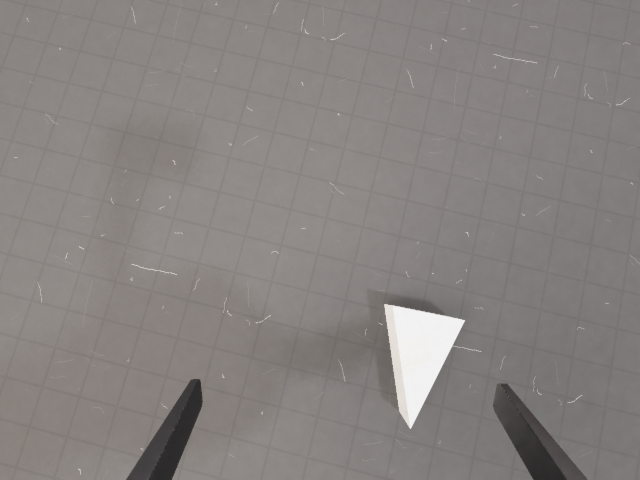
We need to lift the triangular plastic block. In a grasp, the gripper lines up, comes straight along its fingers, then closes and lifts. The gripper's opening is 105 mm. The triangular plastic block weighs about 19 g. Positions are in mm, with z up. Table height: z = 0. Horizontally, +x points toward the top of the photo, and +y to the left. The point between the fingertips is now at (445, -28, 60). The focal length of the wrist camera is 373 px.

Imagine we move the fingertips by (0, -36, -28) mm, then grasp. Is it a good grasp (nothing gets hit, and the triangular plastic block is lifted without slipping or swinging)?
No

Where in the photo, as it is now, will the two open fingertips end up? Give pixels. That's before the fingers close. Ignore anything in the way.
(304, 372) and (547, 376)

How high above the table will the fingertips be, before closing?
32 mm

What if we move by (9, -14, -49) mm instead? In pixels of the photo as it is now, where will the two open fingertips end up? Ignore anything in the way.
(262, 344) and (476, 347)

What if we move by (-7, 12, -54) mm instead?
(211, 375) and (421, 378)

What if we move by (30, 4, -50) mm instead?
(228, 301) and (438, 304)

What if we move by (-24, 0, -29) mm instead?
(222, 429) and (467, 432)

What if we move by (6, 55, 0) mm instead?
(50, 371) and (340, 375)
